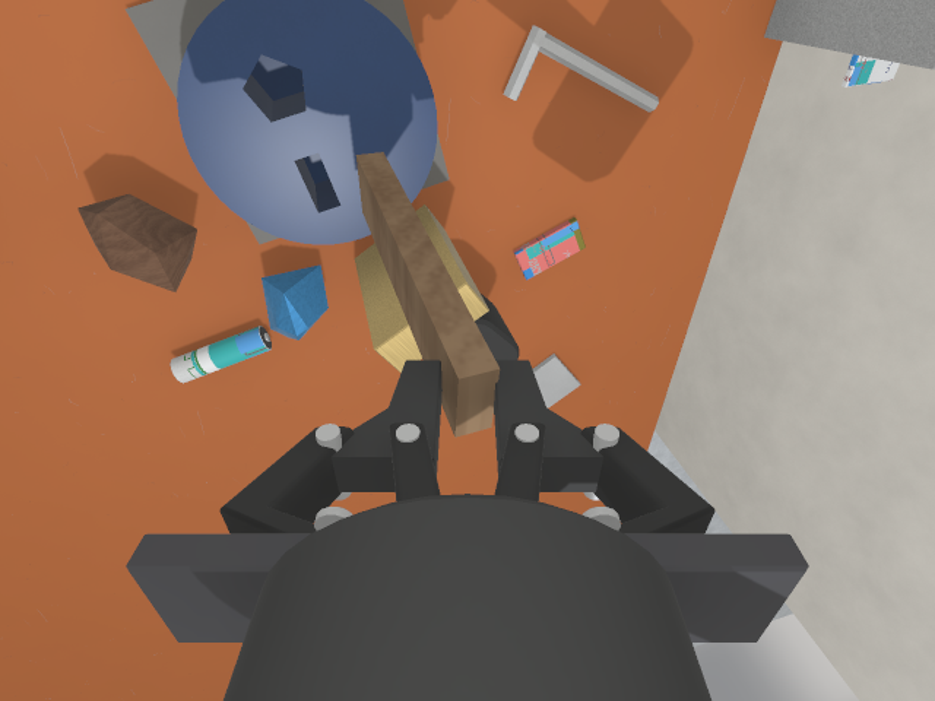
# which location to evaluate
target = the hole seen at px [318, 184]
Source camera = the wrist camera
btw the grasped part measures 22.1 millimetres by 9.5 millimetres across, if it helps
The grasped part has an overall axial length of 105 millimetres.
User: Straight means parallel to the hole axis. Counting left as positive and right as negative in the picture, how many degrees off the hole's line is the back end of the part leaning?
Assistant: -4.2°

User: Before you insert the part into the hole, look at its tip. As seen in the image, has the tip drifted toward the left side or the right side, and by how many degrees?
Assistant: The left side, 4.2 degrees

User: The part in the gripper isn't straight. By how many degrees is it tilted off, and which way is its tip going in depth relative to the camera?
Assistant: 9.0°, tip toward the camera

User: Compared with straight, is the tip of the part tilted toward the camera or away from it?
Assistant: The tip is tilted 9.0° toward the camera.

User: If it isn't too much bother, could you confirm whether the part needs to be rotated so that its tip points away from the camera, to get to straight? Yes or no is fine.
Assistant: Yes

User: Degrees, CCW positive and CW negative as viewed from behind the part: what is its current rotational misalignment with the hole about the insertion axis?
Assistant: -13.7°

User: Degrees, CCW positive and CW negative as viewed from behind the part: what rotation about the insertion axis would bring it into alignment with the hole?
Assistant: 13.7°

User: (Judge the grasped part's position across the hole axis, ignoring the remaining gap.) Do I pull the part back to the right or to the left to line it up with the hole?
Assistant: left

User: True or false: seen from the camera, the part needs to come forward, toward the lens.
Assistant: False
